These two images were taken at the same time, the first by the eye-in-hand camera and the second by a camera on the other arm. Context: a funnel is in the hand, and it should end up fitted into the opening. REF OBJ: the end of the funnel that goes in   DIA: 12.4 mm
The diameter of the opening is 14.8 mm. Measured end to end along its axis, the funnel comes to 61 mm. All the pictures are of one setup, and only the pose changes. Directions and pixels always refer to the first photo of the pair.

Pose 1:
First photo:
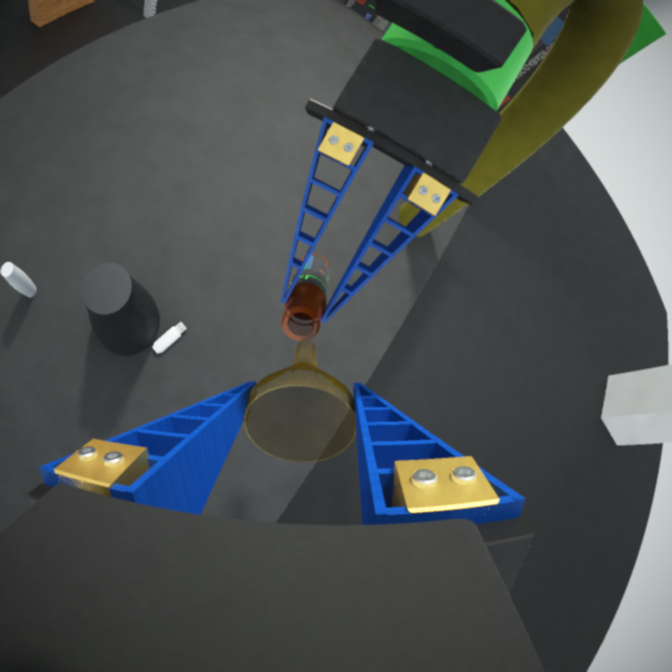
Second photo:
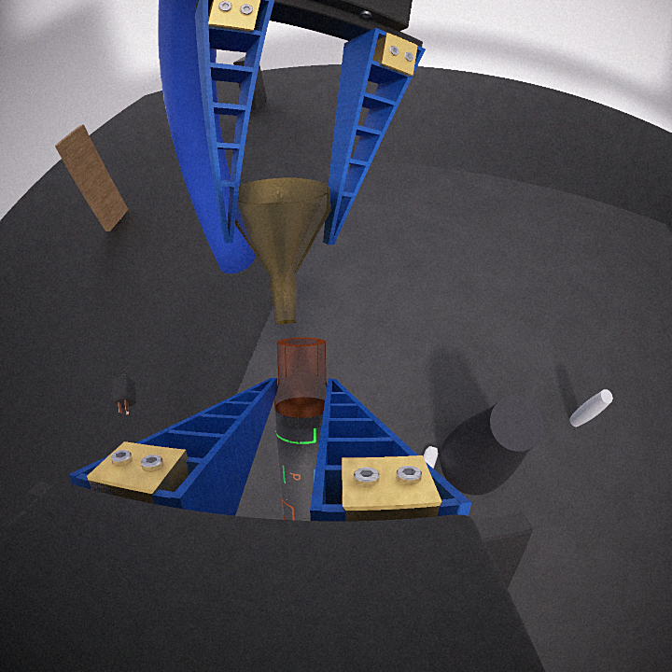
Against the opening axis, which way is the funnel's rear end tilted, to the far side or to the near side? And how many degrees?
Far side, 1 degree

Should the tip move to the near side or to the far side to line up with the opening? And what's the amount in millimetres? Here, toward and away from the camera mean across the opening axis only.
Near side, 9.0 mm

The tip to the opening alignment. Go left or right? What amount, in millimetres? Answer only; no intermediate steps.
Left, 5.4 mm

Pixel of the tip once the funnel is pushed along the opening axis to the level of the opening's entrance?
[307, 340]

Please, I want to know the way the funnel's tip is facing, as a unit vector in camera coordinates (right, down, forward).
[-0.03, -0.51, 0.86]

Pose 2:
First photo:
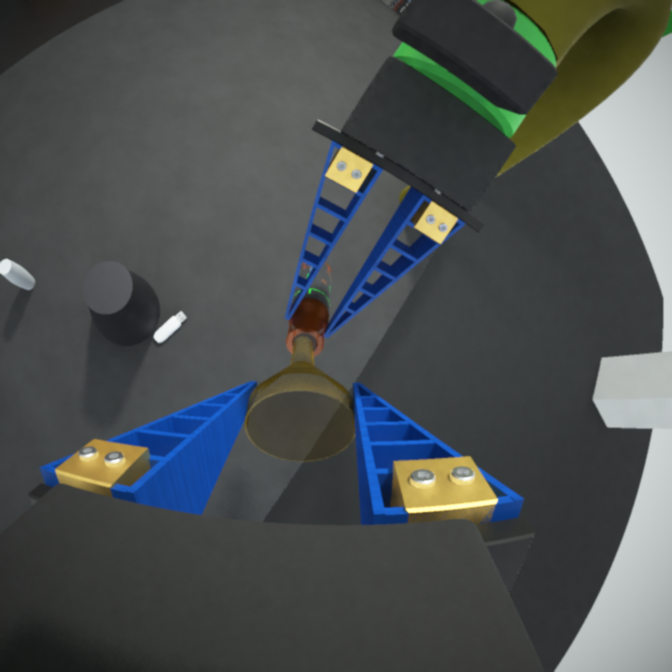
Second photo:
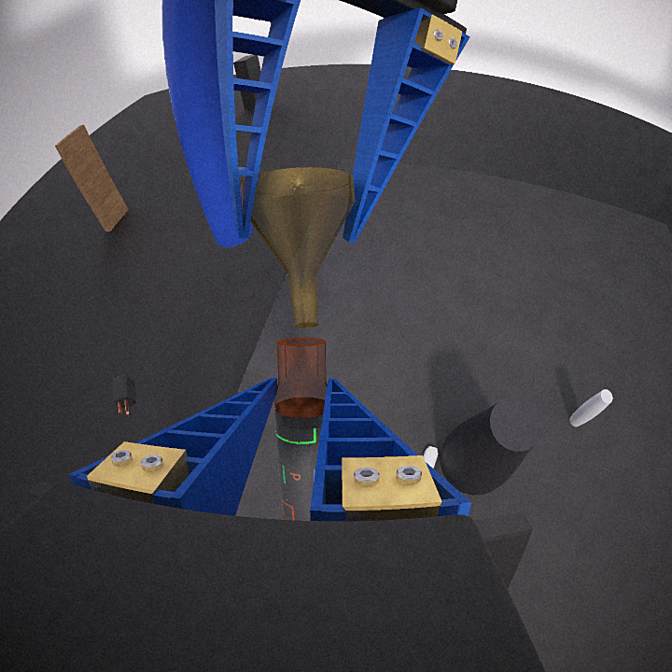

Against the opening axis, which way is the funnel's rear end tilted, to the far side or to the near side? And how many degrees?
Near side, 1 degree

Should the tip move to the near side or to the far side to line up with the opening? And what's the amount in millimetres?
Far side, 5.7 mm

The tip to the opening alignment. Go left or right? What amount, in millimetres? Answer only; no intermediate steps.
Right, 1.0 mm

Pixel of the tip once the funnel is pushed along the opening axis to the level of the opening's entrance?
[304, 335]

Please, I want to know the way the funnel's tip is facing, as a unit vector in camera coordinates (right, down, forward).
[-0.06, -0.56, 0.83]
